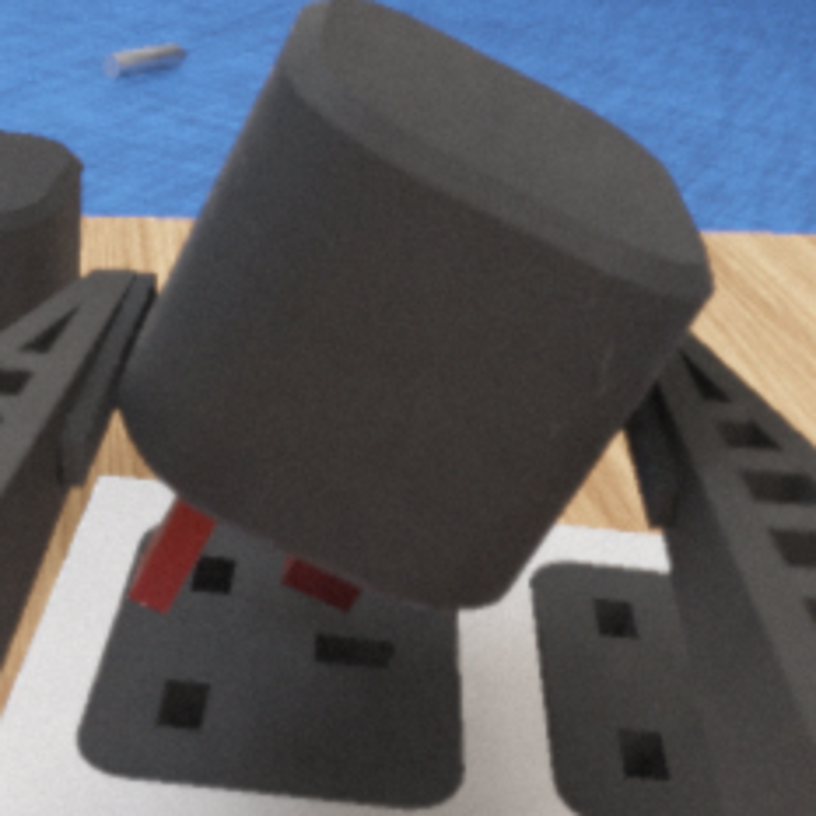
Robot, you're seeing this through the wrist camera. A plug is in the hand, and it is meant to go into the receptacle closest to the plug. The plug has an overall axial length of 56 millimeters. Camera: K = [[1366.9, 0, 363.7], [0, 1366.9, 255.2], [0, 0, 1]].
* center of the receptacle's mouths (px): (285, 644)
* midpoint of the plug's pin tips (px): (251, 561)
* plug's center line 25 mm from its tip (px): (357, 378)
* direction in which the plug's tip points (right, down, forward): [-0.46, 0.81, 0.36]
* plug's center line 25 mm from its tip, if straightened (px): (268, 353)
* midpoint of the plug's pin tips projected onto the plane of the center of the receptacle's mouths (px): (244, 640)
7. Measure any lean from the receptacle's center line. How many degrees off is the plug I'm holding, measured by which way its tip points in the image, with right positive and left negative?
-21°
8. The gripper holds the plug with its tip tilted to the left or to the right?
The tip is tilted to the left.
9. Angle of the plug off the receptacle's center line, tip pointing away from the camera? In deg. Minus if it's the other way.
1
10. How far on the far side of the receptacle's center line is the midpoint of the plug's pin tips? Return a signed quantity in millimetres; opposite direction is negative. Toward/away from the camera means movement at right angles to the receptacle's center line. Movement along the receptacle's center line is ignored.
0.1
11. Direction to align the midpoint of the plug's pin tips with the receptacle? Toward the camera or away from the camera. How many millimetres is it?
0.1 mm toward
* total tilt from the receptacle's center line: 21 degrees
